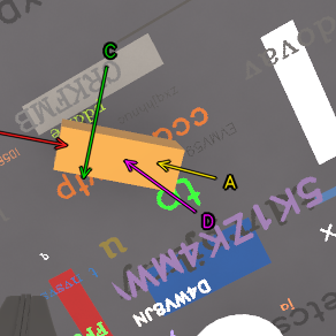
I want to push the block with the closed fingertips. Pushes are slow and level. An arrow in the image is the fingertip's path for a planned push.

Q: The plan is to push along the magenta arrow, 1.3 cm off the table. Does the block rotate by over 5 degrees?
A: Yes
